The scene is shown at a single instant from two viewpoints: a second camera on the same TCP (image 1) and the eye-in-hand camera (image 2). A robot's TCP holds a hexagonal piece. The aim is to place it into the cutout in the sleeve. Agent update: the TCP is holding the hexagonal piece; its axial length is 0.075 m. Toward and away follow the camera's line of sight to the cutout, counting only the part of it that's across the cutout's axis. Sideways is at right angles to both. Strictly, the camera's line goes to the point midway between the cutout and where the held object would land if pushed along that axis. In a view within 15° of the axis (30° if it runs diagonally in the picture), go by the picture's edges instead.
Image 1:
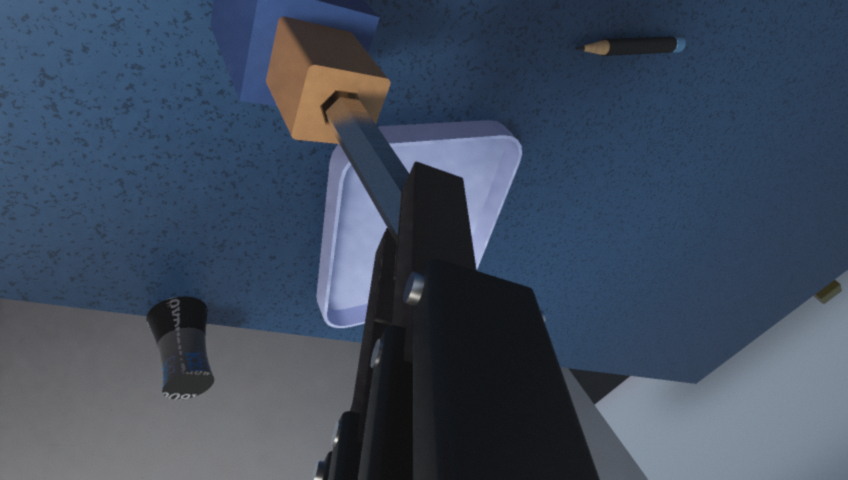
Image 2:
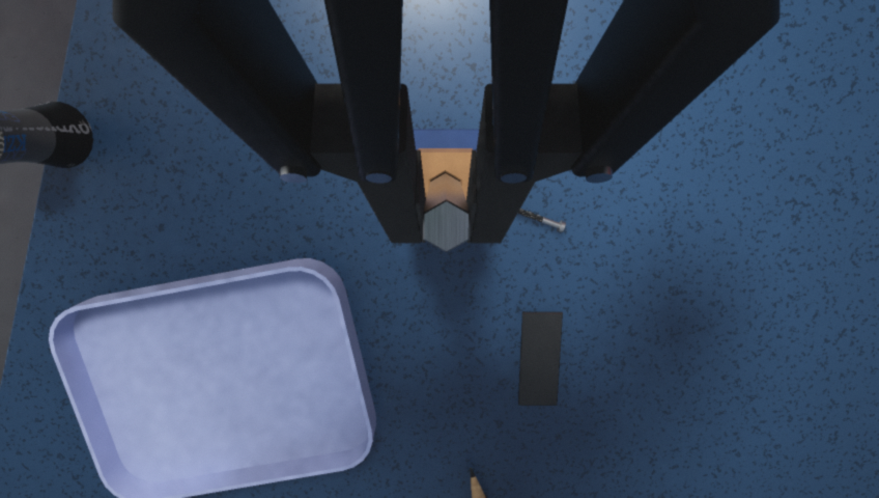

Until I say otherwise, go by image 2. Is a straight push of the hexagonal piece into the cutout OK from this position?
Yes. It's lined up and straight, so push it straight in.
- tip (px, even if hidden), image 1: x=344, y=113
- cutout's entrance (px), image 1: x=341, y=109
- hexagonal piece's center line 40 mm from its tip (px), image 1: x=389, y=186
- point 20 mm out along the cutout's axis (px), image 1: x=362, y=142
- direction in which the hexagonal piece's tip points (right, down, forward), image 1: [-0.43, -0.66, 0.62]
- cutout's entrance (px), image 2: x=445, y=189
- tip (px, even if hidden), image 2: x=445, y=190
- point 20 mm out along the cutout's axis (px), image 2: x=445, y=196
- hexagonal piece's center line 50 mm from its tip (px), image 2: x=445, y=210
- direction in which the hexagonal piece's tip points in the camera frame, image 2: [-0.01, -0.22, 0.98]
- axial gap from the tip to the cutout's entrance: 3.2 mm
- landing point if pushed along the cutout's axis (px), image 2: x=445, y=189
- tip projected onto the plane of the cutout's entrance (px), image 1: x=341, y=108
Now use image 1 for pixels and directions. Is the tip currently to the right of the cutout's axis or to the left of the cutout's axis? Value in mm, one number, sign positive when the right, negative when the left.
0.0
